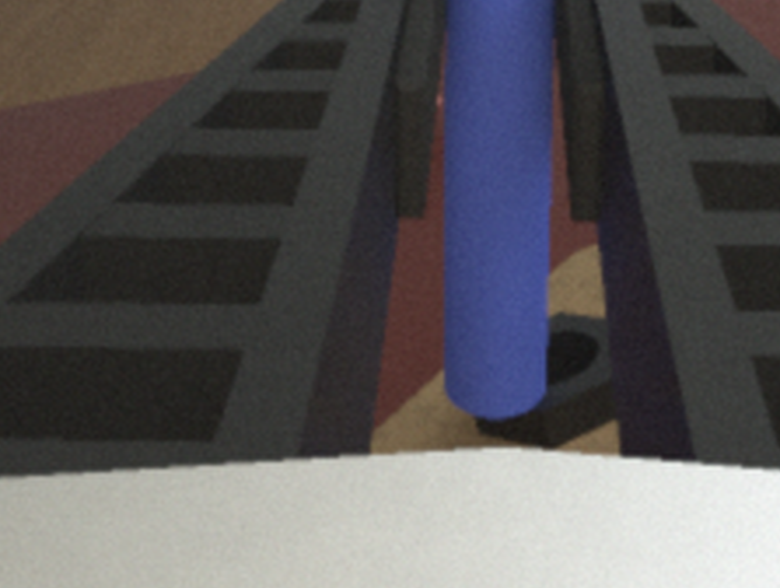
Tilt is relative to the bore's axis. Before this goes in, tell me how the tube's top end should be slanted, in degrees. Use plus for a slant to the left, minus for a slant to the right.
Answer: +14°

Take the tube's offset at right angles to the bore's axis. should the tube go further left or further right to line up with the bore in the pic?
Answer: further right

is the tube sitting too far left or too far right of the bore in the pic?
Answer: too far left

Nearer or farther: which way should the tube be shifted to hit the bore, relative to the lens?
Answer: Farther

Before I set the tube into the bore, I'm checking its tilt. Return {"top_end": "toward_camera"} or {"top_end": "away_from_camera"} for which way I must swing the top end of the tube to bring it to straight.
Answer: {"top_end": "away_from_camera"}
